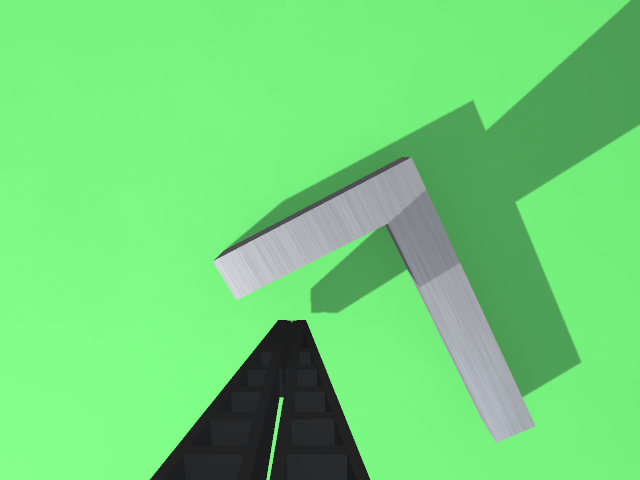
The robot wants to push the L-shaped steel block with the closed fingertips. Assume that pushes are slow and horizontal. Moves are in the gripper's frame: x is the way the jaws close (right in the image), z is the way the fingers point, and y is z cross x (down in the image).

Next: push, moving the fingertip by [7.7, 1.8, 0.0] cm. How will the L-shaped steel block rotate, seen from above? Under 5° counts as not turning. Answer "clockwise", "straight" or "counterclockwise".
counterclockwise

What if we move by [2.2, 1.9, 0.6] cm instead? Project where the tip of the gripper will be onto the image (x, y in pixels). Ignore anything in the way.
[357, 372]

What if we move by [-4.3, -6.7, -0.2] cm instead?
[134, 121]
